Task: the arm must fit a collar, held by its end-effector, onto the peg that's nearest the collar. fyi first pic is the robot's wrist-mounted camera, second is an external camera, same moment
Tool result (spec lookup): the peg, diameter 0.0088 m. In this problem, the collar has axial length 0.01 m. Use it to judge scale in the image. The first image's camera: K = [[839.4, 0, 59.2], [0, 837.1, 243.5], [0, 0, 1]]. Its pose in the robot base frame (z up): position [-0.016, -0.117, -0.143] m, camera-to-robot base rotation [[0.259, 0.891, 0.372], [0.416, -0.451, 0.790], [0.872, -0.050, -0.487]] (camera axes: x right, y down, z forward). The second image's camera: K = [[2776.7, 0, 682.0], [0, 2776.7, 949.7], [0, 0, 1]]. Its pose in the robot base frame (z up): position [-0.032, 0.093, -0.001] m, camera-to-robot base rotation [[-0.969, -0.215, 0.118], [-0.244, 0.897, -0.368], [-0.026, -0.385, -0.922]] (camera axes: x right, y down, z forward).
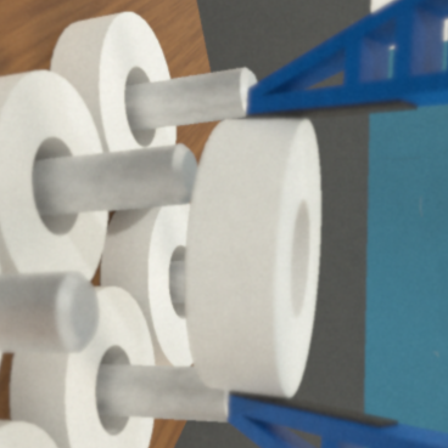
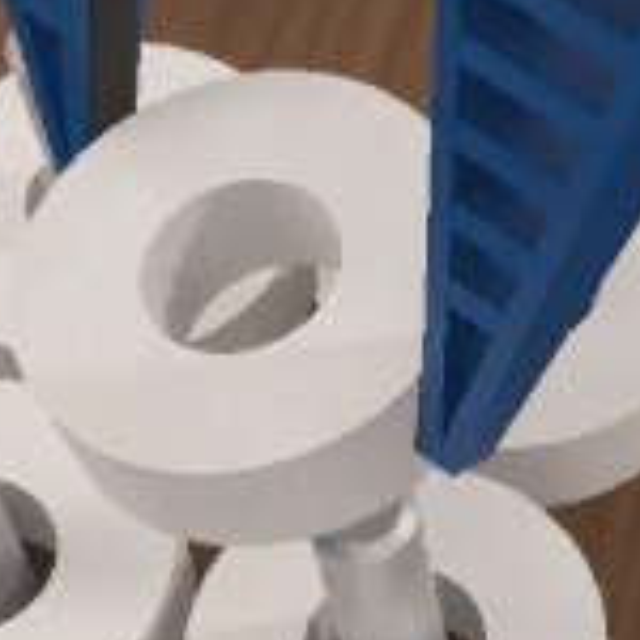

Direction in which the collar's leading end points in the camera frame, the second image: [0.16, 0.39, 0.91]
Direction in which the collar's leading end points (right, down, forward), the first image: [-0.91, -0.06, 0.41]
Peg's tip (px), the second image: (360, 507)
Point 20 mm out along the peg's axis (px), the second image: (322, 356)
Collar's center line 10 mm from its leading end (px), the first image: (297, 258)
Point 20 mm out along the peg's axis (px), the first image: (335, 159)
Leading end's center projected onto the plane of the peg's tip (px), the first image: (183, 255)
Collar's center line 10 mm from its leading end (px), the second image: (241, 268)
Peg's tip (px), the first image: (190, 173)
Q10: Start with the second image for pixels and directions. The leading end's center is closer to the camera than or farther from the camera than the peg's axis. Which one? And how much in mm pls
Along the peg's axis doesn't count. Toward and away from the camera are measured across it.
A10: Farther, 12.2 mm
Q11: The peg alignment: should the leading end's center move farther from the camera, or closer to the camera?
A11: Closer
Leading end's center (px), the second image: (281, 347)
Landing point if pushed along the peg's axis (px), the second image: (292, 388)
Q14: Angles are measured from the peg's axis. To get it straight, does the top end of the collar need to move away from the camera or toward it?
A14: Toward
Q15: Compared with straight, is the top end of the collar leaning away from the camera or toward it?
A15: Away
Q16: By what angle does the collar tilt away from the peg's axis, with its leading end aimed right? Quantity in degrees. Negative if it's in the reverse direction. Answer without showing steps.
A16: 7.3
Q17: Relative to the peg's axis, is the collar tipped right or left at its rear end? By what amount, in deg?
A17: Left, 7.3°
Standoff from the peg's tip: 5.5 mm
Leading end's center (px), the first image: (221, 253)
